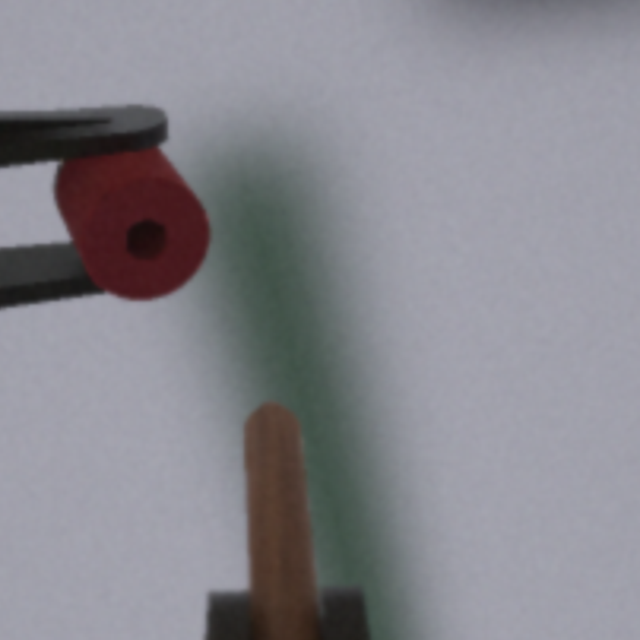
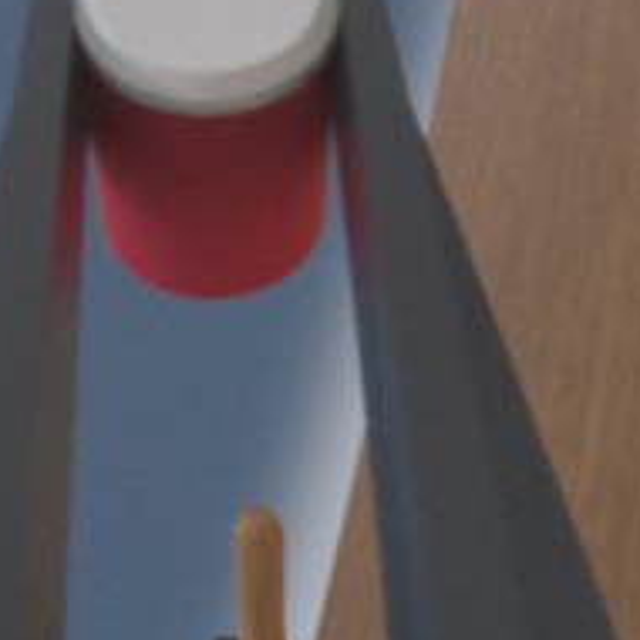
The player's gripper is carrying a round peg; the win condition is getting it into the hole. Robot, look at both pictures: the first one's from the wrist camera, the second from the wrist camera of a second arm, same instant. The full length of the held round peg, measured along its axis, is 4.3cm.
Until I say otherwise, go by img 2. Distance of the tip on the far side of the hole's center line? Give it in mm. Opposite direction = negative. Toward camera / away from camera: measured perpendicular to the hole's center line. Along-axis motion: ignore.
0.0
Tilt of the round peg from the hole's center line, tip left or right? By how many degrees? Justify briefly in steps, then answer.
Tip at (258, 514)
20 mm back along its center line: (261, 614)
If it were straight, that would be at (257, 579)
The difference has a component of 4.1 px right
At about 8.17 px/mm, that's 4.1 / 8.17 = 0.5 mm
Its tail end leans asin(0.5 / 20) = 1° that way, so its tip points left
Answer: Left, 1°
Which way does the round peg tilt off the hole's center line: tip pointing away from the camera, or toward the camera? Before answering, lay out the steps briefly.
Tip at (258, 514)
20 mm back along its center line: (261, 614)
If it were straight, that would be at (257, 579)
The difference has a component of 37.4 px toward the camera
At about 7.26 px/mm, that's 37.4 / 7.26 = 5.2 mm
Its tail end leans asin(5.2 / 20) = 15° that way, so its tip points away from the camera
Answer: Away
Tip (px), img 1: (270, 414)
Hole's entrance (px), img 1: (146, 241)
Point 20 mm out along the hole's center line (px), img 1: (180, 296)
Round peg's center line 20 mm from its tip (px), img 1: (278, 519)
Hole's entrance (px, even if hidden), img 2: (213, 208)
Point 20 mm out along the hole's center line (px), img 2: (217, 334)
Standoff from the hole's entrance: 60.3 mm
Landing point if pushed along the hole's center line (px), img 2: (262, 207)
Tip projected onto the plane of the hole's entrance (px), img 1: (143, 214)
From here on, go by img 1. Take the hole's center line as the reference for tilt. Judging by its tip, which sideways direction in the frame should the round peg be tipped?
Left
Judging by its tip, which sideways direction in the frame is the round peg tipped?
Right
